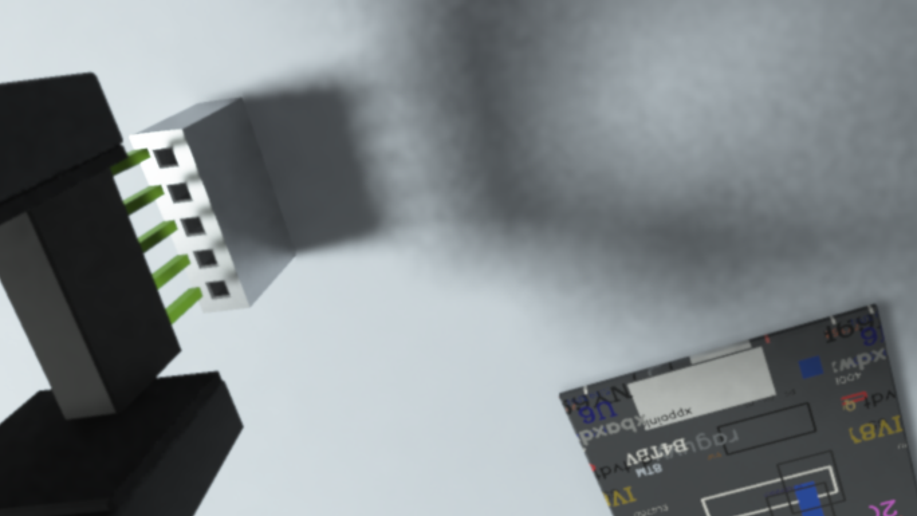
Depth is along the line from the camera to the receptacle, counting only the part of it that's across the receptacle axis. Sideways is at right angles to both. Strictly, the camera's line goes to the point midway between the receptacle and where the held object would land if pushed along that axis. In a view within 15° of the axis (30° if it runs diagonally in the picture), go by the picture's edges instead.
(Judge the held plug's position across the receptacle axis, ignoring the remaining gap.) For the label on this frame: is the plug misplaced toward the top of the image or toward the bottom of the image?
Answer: Top
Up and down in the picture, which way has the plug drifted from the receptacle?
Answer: Up
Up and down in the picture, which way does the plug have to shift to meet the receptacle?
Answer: Down
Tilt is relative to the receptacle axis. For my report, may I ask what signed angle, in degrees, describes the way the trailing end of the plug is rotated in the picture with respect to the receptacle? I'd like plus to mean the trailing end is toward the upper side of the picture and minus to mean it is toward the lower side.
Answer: +2°
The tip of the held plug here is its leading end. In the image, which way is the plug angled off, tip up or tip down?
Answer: Tip down
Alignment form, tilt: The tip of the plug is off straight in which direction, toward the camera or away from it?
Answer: The tip is off straight by 3° away from the camera.
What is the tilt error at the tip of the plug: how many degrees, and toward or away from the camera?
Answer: 3° away from the camera
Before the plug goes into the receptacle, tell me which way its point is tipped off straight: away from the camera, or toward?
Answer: Away
